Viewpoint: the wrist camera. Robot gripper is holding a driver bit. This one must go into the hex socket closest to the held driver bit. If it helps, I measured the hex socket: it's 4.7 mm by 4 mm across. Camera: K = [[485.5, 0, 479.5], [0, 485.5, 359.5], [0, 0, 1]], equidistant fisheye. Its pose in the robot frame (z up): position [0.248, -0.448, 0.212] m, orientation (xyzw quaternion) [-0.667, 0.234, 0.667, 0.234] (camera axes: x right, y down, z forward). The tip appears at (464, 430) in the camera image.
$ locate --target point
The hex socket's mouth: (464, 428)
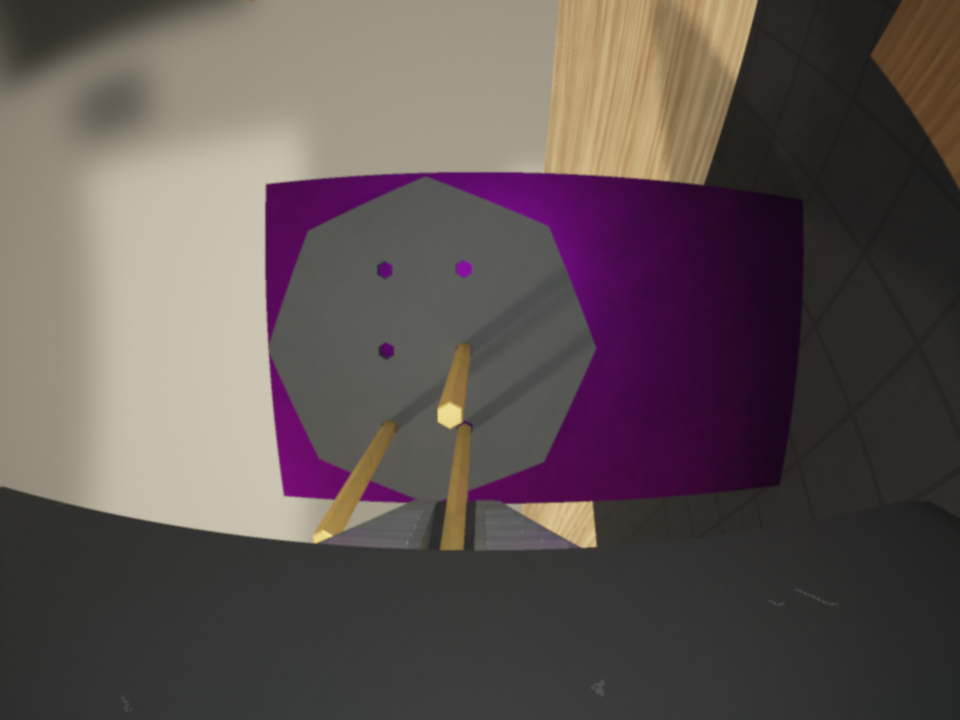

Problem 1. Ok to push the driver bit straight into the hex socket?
Yes. It's lined up and straight, so slide it straight in.

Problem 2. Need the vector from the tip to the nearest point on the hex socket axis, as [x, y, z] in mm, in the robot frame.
[0.1, 0.0, 0.0]

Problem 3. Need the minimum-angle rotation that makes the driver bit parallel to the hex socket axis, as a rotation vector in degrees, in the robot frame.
[0, 0, 0]
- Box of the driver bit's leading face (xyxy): [458, 423, 471, 436]
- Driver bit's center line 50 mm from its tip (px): (455, 519)
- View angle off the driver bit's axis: 18°
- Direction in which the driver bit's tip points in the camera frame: [0.00, -0.17, 0.99]
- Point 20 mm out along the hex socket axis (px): (462, 454)
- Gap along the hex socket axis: 0.12 cm
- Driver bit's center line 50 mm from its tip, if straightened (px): (455, 519)
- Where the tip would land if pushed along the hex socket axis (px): (464, 428)
